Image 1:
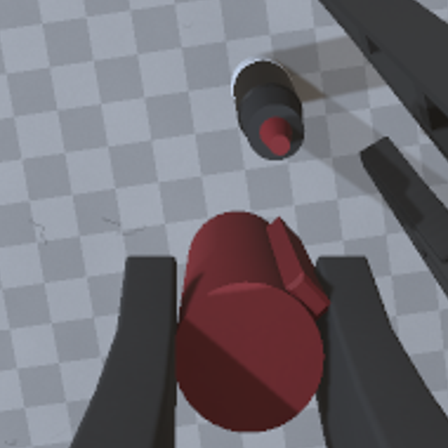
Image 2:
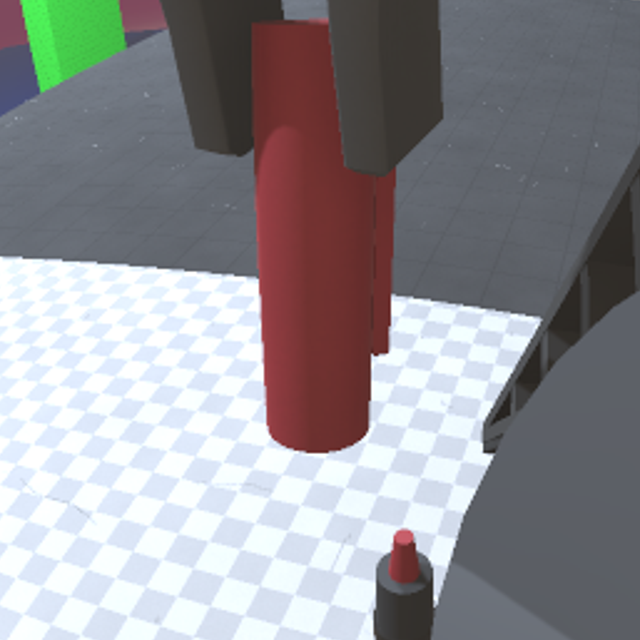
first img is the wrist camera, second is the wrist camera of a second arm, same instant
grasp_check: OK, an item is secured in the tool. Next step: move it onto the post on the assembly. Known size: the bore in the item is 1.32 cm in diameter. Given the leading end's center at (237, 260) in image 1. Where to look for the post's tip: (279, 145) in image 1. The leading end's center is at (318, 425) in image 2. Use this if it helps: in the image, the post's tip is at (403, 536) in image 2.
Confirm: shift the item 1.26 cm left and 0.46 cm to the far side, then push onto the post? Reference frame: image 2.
No. That move goes the wrong way. Swing the item's tail end 4 degrees left and 9 degrees to the near side, pivoting on its leading end. Shift the item 1.26 cm right and 0.46 cm to the far side. Then slide it straight on.
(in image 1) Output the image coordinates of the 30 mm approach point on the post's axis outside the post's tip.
(293, 191)
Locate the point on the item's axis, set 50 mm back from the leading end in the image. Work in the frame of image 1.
(246, 340)
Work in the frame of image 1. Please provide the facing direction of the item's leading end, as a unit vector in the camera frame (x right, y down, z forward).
[0.03, 0.00, 1.00]
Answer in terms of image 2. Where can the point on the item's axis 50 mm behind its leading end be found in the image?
(315, 78)
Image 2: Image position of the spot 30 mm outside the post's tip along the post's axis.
(401, 411)
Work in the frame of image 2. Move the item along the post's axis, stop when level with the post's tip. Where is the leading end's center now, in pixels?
(335, 561)
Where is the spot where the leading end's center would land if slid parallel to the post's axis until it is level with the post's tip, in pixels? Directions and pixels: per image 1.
(231, 200)
